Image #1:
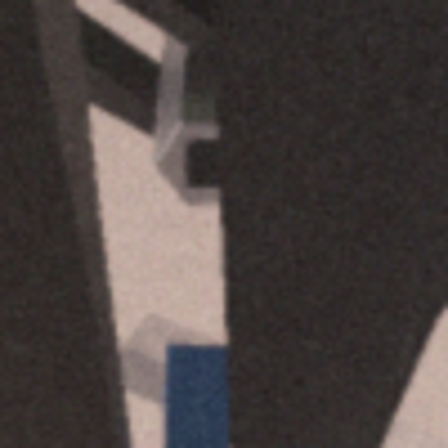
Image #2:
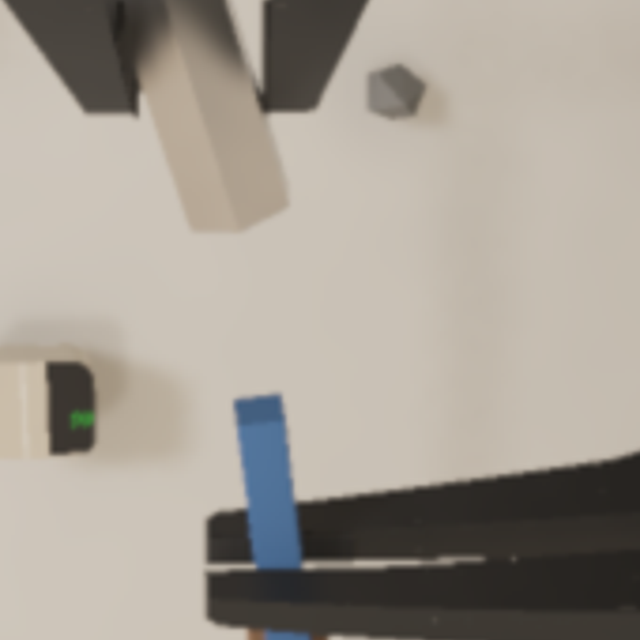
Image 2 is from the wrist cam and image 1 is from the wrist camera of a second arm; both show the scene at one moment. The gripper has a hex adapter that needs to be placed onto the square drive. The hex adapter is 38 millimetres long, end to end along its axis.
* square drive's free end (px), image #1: x=197, y=363
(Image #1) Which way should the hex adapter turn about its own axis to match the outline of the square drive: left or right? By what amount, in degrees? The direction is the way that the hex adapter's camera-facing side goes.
right, 5°
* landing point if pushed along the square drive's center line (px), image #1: x=211, y=359
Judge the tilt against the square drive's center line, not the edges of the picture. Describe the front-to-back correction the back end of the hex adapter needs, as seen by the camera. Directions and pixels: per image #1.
Leaning toward the camera
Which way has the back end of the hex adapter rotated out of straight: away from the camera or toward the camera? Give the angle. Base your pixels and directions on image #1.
Away from the camera, 10°
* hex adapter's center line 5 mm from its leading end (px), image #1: x=215, y=139
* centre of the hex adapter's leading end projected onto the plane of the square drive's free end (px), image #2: x=263, y=402
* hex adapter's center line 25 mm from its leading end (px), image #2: x=178, y=14
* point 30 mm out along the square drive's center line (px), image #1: x=202, y=154
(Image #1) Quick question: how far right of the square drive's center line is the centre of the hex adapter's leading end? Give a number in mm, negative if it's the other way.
1.3
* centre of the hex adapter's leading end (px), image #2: x=240, y=208
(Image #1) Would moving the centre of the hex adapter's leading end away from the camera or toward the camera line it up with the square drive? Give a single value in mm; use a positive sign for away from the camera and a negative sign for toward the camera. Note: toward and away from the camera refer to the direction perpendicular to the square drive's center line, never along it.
0.7
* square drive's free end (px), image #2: x=259, y=409
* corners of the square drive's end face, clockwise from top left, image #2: x=232, y=399, x=281, y=392, x=286, y=420, x=236, y=426
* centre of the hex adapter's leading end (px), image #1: x=214, y=164
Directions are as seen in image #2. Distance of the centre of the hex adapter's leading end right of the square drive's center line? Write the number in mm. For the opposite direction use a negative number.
0.7
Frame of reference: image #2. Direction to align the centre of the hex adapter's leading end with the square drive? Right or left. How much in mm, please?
left, 0.7 mm
